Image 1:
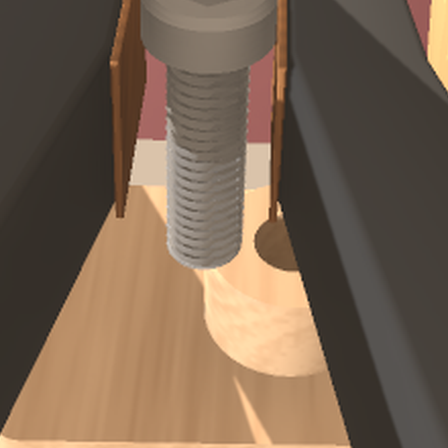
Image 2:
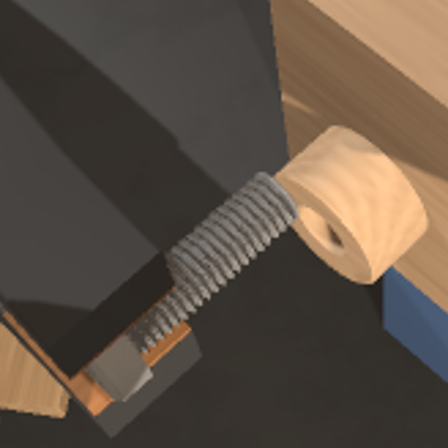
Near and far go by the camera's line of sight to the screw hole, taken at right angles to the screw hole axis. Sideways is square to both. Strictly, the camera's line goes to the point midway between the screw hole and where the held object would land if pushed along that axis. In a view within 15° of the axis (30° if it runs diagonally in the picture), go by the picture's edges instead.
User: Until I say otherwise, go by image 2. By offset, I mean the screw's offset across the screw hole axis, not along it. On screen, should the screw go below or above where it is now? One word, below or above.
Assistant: below
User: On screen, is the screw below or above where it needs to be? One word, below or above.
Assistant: above
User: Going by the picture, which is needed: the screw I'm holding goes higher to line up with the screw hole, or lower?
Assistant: lower
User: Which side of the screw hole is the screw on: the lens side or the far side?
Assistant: the lens side
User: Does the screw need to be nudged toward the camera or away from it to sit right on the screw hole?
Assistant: Away from it
